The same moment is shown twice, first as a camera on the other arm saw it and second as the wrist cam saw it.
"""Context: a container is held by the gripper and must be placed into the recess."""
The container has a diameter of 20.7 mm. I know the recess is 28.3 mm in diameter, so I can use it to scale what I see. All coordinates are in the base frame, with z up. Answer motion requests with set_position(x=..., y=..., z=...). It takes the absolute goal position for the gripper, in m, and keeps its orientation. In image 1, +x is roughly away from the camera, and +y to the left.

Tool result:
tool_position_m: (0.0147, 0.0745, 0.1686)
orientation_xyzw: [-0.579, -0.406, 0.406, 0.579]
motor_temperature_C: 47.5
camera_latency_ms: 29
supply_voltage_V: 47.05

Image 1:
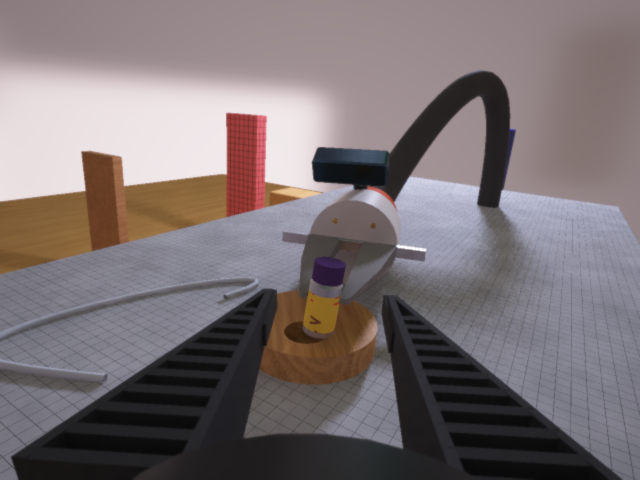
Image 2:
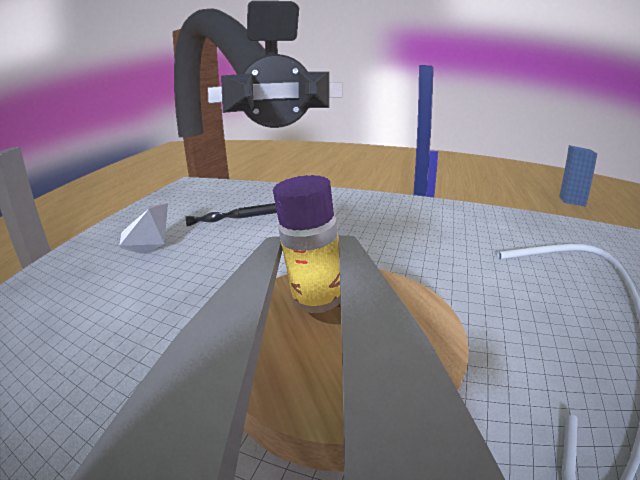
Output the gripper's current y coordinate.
0.0745 m
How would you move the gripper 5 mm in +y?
set_position(x=0.0147, y=0.0795, z=0.1686)
